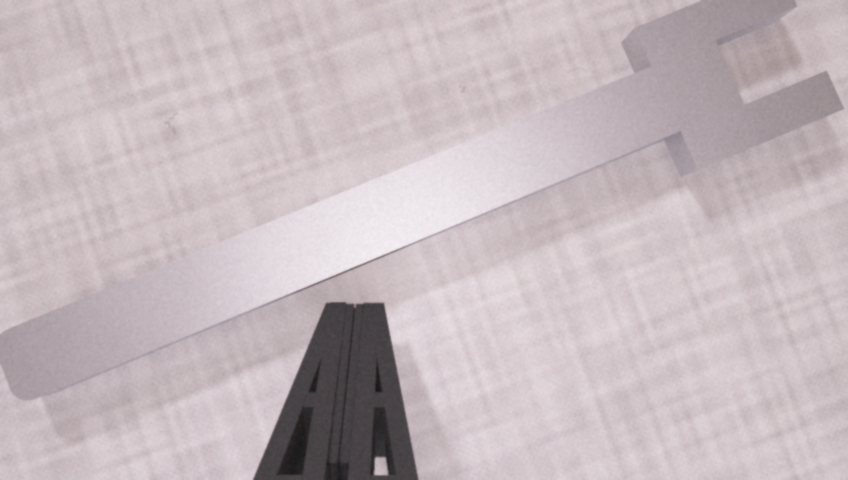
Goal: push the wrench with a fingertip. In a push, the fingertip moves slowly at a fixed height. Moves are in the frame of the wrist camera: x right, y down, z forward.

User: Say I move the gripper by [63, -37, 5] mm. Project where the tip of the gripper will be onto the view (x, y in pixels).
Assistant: [643, 155]

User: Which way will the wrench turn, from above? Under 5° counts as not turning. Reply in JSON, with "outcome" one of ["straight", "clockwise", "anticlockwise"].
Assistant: {"outcome": "straight"}

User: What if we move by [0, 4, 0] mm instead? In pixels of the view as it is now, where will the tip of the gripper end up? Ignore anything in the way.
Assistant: [355, 341]
